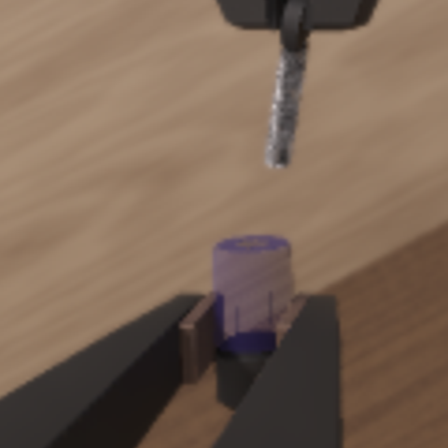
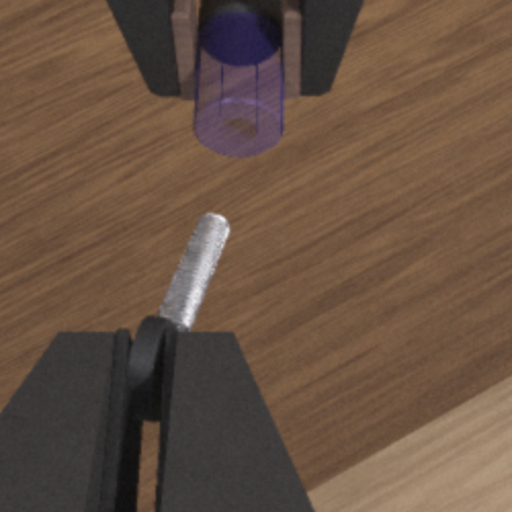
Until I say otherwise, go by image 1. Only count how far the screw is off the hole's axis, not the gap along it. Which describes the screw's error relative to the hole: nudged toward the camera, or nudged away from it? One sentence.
It's nudged away from the camera.

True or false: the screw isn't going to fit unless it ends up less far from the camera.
True

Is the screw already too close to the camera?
No

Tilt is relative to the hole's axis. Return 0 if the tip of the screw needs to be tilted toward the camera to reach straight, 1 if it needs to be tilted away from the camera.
0

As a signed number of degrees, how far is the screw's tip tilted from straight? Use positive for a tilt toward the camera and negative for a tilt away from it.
-19.1°

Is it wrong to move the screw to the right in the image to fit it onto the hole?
Yes

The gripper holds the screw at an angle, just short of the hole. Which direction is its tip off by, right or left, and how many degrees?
Left, 8.1 degrees

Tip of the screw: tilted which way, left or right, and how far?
8.1° to the left
